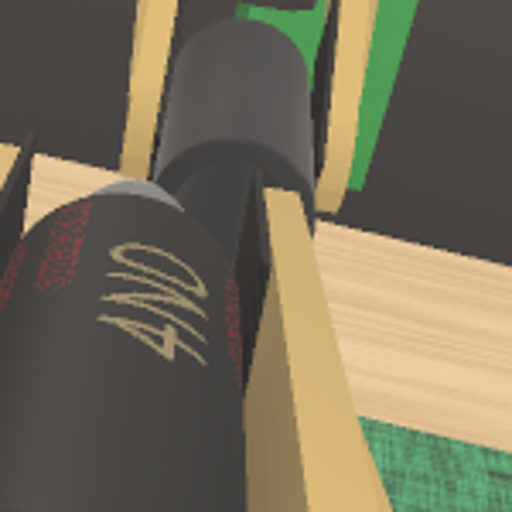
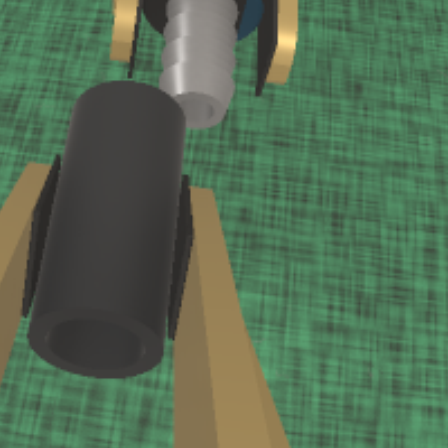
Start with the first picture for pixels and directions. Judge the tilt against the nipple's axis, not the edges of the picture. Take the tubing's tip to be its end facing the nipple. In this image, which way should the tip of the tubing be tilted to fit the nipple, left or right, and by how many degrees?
Right, 2 degrees

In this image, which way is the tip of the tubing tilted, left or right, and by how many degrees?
Left, 2 degrees

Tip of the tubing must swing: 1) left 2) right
2

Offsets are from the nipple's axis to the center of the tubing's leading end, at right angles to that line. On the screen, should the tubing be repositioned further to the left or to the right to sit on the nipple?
It should be repositioned further to the left.

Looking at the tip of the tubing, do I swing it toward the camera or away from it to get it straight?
Toward

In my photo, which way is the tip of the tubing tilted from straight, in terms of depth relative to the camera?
Away from the camera

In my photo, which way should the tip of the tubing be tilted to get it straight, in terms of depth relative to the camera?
Toward the camera
